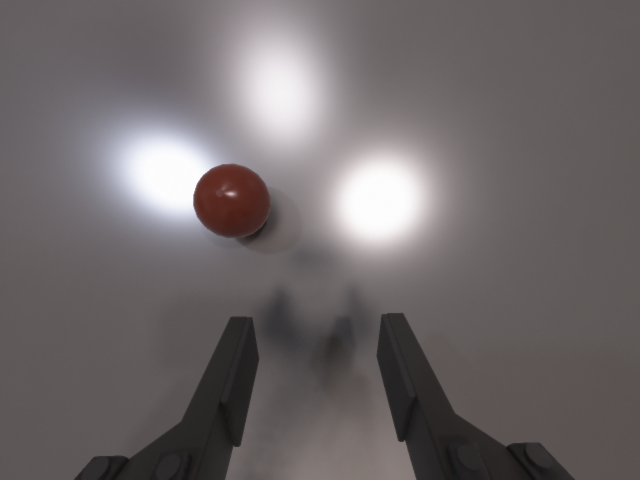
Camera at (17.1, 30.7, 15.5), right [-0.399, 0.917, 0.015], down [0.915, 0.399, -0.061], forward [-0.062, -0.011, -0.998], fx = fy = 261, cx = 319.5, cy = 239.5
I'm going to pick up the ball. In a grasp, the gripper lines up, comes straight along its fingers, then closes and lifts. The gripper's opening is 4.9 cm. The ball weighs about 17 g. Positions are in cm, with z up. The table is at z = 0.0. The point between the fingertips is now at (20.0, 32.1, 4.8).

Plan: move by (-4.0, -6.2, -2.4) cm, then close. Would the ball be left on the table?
No

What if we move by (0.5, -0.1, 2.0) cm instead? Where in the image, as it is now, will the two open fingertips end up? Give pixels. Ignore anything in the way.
(232, 369) and (384, 365)

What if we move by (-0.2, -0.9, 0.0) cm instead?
(237, 325) and (360, 322)

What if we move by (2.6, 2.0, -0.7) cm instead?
(277, 409) and (393, 406)

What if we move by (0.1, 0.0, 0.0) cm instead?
(254, 341) and (377, 338)

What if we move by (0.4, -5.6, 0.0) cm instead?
(125, 291) and (248, 288)
